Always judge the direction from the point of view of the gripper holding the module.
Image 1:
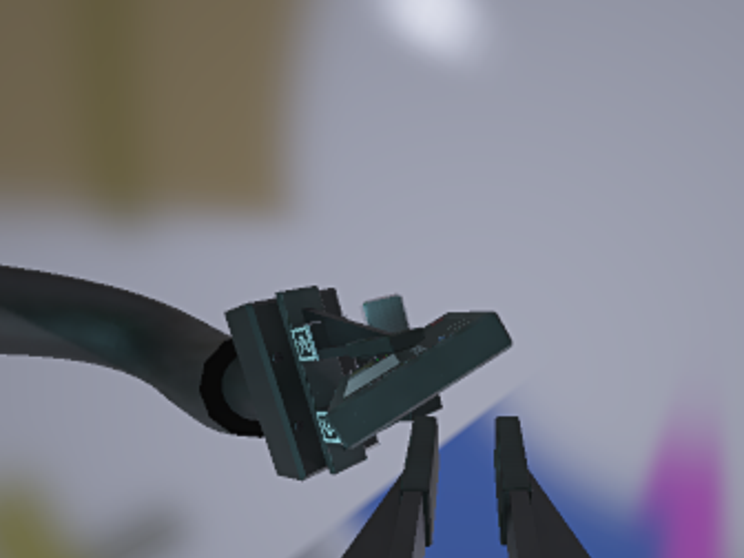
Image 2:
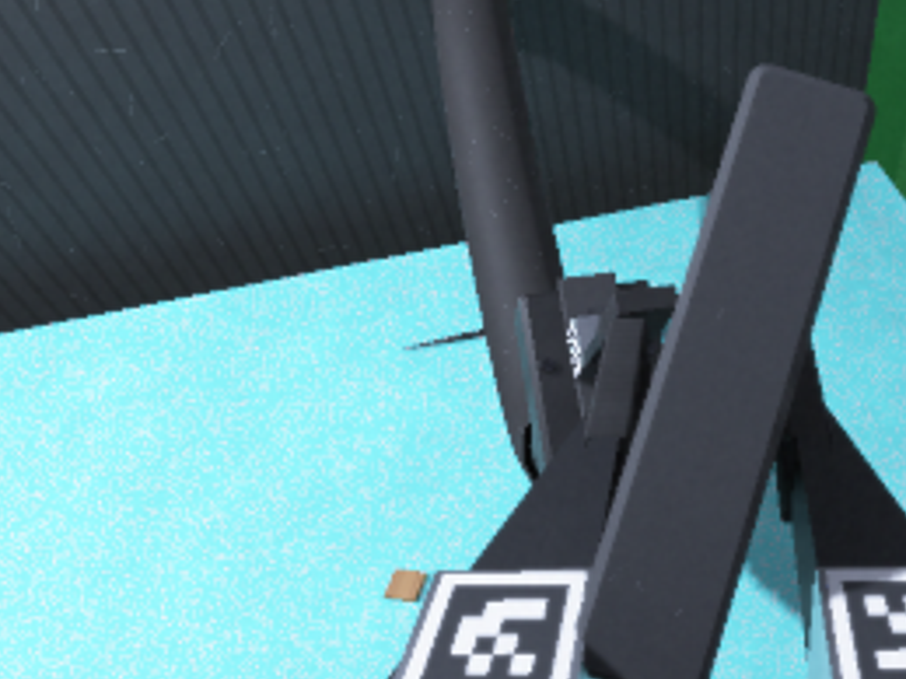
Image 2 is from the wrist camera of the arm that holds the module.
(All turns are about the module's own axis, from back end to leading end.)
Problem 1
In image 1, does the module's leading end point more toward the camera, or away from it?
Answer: toward
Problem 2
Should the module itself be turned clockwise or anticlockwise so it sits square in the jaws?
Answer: anticlockwise
